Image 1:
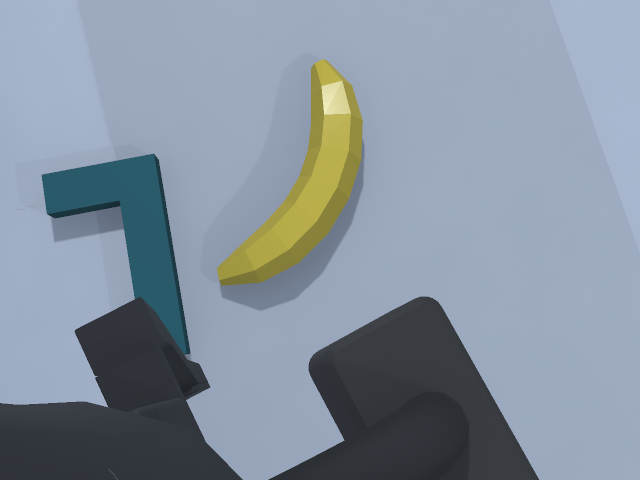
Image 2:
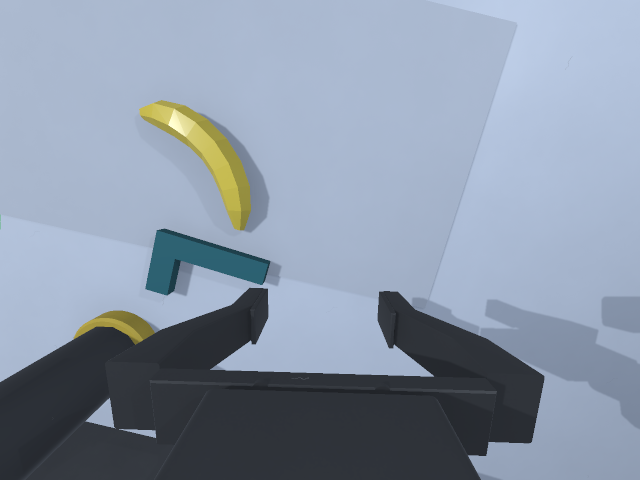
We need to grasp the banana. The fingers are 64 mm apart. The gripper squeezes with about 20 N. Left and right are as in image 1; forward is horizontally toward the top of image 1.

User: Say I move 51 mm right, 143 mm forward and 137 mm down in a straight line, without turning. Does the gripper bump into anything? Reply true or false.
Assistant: true
